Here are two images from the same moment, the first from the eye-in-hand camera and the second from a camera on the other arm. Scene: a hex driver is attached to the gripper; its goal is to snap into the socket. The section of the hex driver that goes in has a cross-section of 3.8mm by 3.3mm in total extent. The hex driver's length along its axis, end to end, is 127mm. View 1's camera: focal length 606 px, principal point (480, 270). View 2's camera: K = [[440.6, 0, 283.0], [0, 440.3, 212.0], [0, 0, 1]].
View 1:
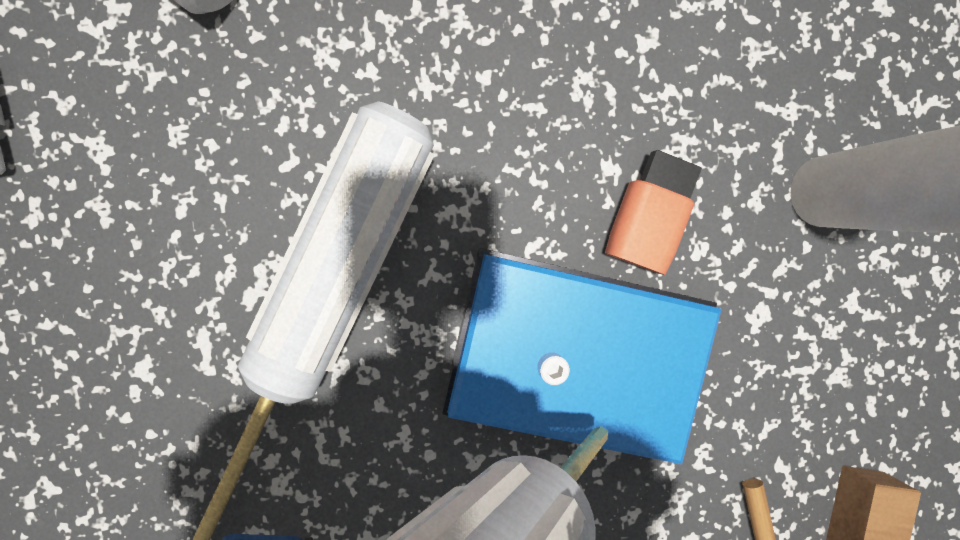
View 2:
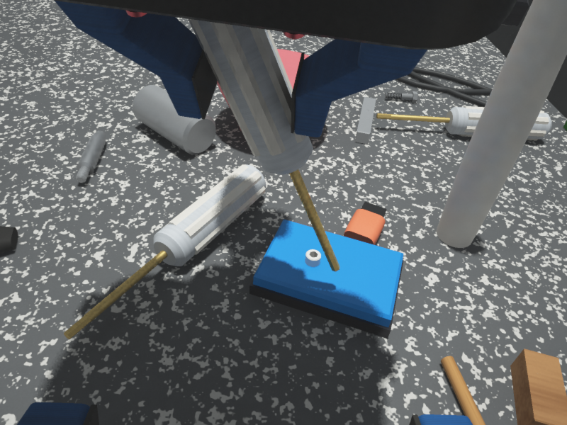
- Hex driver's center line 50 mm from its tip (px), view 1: (541, 507)
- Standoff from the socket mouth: 0.68 cm
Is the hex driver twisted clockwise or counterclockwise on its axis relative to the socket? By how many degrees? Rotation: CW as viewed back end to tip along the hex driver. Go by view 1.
Counterclockwise, 9 deg
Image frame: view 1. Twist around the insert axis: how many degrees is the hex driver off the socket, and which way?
9°, counterclockwise
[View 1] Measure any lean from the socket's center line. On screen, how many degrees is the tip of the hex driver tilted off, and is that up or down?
5°, down
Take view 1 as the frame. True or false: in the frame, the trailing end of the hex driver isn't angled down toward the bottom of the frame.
True
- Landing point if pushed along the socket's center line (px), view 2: (333, 279)
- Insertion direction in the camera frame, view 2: [-0.07, 0.75, 0.66]
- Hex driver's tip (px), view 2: (336, 268)
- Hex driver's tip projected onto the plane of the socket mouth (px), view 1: (593, 424)
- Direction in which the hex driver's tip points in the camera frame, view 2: [0.37, 0.78, 0.51]
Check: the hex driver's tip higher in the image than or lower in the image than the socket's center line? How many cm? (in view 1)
Lower, 1.34 cm
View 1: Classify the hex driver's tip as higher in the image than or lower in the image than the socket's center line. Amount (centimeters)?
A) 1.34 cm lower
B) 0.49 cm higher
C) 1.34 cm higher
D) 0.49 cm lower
A
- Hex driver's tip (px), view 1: (600, 433)
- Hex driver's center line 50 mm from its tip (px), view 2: (294, 172)
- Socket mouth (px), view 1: (555, 371)
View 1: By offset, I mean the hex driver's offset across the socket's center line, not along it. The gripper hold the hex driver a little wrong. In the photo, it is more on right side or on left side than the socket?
Right side
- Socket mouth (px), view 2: (313, 254)
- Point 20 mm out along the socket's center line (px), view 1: (575, 393)
